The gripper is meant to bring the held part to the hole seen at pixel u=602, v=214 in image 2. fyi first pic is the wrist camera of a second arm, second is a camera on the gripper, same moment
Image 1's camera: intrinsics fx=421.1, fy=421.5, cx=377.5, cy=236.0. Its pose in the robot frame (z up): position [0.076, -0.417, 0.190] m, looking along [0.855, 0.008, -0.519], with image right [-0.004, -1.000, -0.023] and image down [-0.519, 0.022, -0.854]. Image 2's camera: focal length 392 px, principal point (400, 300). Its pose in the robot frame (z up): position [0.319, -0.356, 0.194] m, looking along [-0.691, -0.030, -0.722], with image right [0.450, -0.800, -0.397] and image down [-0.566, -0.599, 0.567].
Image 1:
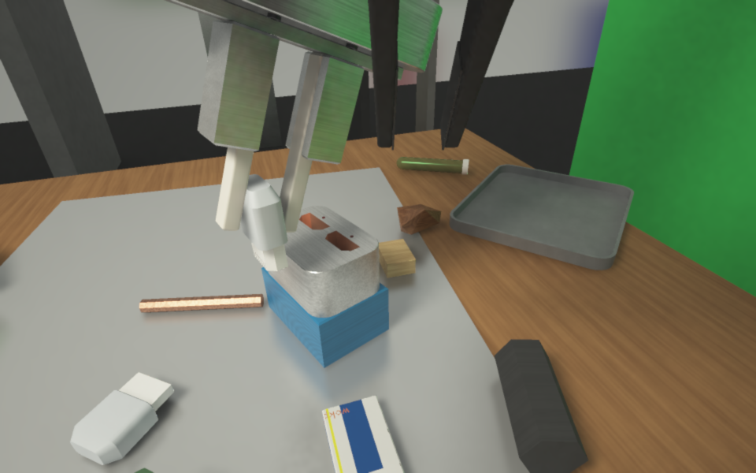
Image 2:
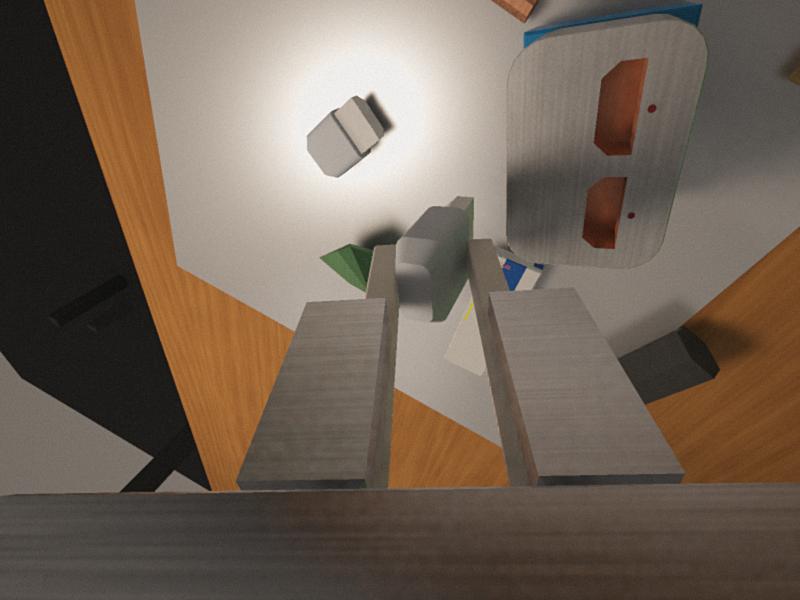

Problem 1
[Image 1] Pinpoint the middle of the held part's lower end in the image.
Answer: (269, 259)

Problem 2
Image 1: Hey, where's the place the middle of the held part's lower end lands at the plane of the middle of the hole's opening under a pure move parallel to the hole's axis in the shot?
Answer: (272, 273)

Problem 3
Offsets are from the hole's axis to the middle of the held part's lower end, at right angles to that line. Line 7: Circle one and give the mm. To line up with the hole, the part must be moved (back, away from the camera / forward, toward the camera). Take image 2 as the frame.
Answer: Forward, toward the camera, 15 mm

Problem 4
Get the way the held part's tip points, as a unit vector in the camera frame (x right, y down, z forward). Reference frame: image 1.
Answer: [0.04, 0.85, 0.52]

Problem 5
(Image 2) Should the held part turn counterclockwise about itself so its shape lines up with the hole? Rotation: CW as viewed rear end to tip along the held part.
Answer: yes

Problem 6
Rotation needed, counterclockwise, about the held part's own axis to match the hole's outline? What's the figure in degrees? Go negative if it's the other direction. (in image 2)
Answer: 3

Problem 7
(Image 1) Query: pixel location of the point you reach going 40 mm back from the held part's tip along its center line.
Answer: (254, 186)

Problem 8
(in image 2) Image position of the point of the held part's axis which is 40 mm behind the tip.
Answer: (416, 290)

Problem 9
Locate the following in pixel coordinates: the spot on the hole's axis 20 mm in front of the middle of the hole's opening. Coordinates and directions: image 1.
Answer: (337, 210)

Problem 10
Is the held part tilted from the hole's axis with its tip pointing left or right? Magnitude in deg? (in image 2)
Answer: right, 1°

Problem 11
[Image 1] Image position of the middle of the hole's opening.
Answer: (340, 241)

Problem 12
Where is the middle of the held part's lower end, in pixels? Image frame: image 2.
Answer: (460, 228)

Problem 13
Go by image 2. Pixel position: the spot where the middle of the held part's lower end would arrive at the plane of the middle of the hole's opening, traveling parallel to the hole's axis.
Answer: (466, 218)

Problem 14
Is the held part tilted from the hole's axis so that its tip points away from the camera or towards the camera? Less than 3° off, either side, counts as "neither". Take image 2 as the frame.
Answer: neither

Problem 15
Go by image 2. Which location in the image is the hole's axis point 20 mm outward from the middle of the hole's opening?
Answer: (600, 244)

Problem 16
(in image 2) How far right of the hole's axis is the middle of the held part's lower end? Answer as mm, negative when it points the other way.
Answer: -41

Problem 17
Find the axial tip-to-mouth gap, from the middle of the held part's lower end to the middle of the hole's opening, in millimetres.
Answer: 8 mm

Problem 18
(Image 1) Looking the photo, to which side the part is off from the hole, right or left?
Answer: Left

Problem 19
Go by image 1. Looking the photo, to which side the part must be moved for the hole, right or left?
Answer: Right
